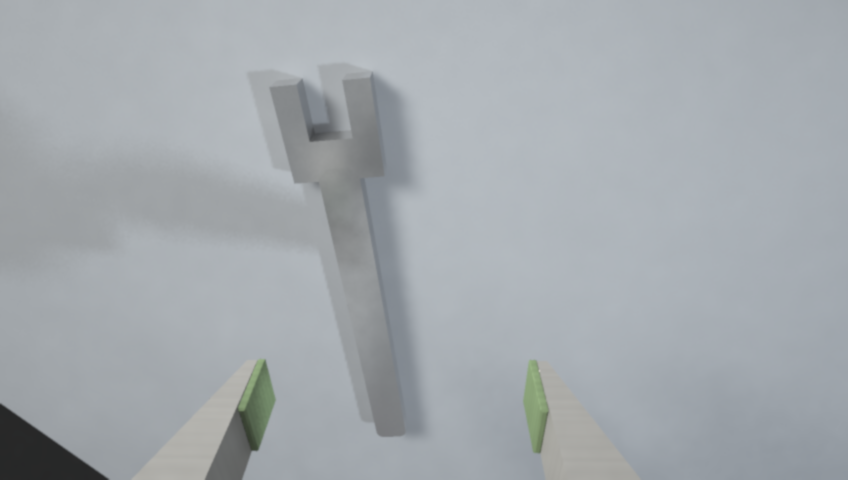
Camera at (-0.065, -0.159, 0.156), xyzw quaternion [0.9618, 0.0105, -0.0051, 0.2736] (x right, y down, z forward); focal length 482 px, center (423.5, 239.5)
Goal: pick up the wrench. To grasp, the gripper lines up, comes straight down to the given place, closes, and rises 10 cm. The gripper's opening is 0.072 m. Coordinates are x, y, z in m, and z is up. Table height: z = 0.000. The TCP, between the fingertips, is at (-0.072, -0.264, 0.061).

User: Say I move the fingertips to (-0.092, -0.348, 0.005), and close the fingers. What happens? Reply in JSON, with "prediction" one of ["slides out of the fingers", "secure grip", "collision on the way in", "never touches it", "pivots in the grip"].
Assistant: {"prediction": "secure grip"}

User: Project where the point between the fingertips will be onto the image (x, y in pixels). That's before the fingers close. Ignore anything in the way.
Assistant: (364, 410)

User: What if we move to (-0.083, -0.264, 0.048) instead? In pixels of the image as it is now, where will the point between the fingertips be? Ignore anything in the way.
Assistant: (364, 346)

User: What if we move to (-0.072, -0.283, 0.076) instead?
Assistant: (394, 468)

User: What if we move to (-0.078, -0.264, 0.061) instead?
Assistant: (378, 379)

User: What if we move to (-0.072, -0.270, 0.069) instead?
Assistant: (396, 417)
